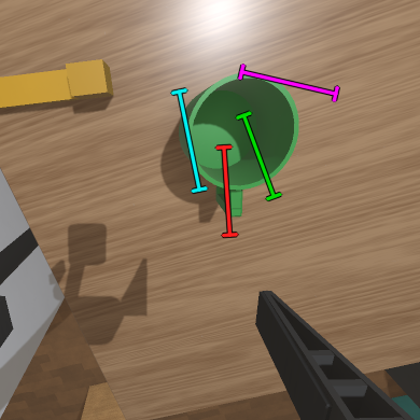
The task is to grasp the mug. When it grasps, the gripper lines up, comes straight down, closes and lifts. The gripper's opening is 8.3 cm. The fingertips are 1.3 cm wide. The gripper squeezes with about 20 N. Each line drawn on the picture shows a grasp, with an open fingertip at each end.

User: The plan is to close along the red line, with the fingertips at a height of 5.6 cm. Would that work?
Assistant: Yes
